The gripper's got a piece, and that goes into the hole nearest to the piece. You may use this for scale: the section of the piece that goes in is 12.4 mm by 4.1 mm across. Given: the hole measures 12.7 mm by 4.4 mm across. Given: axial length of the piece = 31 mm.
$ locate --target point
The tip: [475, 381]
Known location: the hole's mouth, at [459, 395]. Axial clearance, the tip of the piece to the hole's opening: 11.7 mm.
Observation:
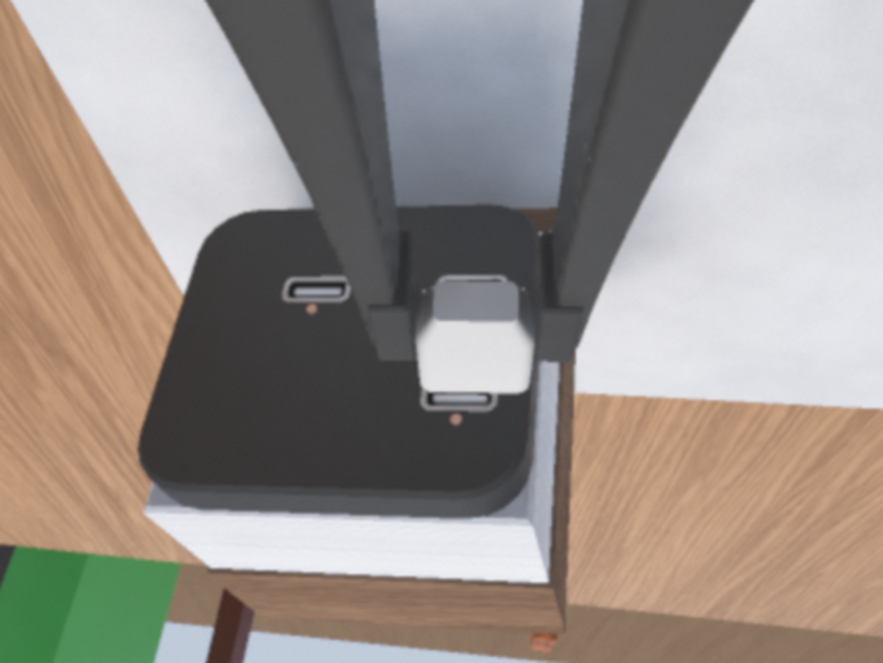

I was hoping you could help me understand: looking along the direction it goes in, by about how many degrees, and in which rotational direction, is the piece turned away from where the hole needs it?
4° counterclockwise

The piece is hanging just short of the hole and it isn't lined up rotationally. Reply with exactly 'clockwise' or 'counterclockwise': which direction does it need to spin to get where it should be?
clockwise

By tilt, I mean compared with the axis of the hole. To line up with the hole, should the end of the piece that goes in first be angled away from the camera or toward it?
toward

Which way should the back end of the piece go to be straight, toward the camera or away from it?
Away from the camera, by 9°.

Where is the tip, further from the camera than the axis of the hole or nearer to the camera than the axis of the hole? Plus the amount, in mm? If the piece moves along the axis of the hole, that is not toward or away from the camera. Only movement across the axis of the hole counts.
5.0 mm nearer

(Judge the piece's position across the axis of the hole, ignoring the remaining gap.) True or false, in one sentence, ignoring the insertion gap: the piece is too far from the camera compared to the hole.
False, it is not too far from the camera.

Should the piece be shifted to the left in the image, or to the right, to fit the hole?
It should be shifted to the left.

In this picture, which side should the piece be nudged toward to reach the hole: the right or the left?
It should be nudged toward the left.

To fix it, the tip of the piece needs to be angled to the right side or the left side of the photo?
It needs to be angled to the right side.

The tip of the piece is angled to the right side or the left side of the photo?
It is angled to the left side.

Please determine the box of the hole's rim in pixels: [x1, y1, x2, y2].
[424, 385, 493, 406]

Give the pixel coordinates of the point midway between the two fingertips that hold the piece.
[475, 324]

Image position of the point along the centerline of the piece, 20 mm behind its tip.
[475, 332]

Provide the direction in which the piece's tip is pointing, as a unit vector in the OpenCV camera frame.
[-0.02, 0.46, 0.89]

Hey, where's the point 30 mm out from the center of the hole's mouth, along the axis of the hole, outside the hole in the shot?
[429, 309]

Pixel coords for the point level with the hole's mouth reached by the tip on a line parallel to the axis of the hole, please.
[484, 412]
